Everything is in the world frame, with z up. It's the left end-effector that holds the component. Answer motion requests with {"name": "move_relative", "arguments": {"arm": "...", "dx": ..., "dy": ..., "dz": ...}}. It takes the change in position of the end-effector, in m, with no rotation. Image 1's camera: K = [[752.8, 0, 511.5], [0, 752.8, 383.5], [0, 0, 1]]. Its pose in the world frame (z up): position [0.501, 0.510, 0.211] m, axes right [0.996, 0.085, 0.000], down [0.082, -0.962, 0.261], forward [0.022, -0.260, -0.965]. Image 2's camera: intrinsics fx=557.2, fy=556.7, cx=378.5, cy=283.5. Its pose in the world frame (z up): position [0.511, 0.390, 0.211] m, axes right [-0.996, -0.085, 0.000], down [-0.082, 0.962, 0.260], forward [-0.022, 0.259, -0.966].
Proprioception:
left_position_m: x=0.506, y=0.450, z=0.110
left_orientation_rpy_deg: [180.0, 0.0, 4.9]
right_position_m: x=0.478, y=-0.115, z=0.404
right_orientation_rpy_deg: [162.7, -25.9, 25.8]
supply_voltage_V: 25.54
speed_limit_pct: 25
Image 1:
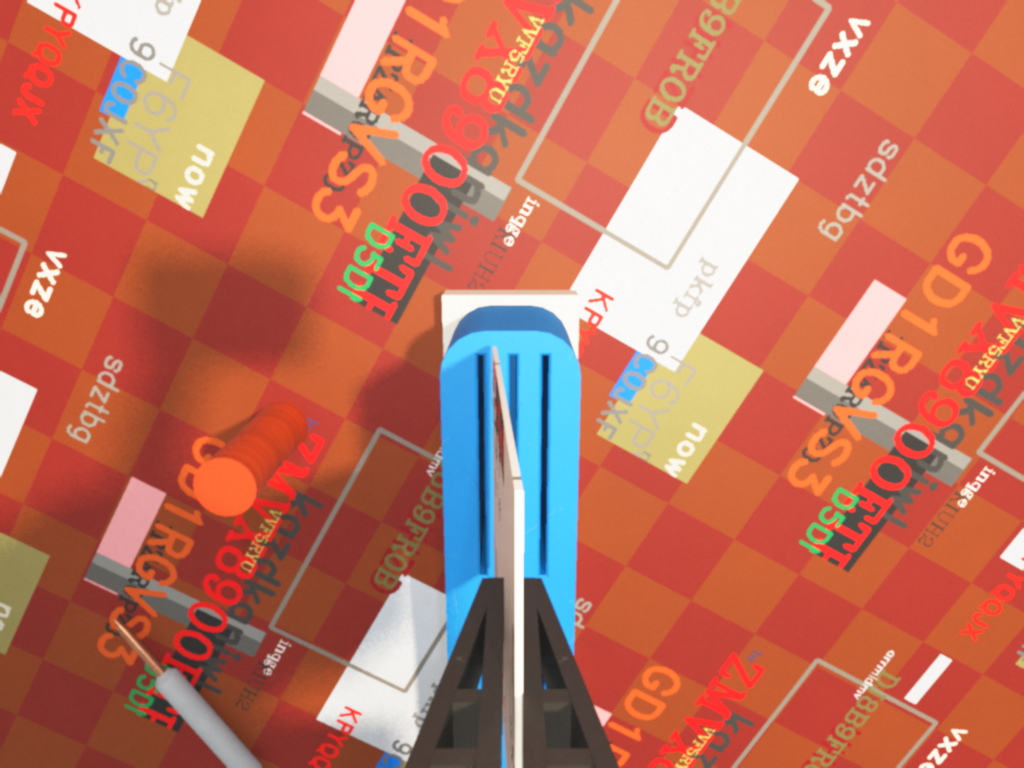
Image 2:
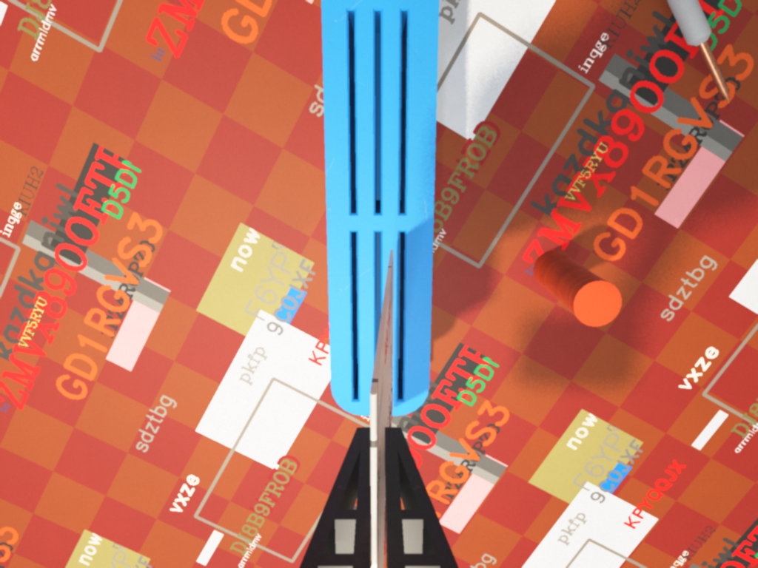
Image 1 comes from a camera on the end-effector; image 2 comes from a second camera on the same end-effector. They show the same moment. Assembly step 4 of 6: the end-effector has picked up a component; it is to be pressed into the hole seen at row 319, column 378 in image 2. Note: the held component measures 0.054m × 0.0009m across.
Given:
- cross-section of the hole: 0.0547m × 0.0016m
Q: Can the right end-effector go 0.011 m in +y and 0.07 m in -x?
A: {"name": "move_relative", "arguments": {"arm": "right", "dx": -0.070, "dy": 0.011, "dz": 0.000}}
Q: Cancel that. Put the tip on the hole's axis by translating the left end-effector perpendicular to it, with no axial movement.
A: {"name": "move_relative", "arguments": {"arm": "left", "dx": 0.004, "dy": -0.003, "dz": 0.000}}
